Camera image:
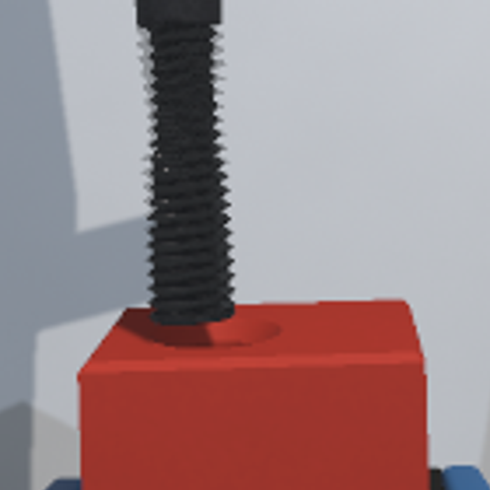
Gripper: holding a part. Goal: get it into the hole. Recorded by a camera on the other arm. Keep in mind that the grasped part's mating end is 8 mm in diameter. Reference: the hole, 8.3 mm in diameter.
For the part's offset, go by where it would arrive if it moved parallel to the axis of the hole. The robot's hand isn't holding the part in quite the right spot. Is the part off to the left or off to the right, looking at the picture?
It's off to the left.
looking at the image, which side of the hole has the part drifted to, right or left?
left
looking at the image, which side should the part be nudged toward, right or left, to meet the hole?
right
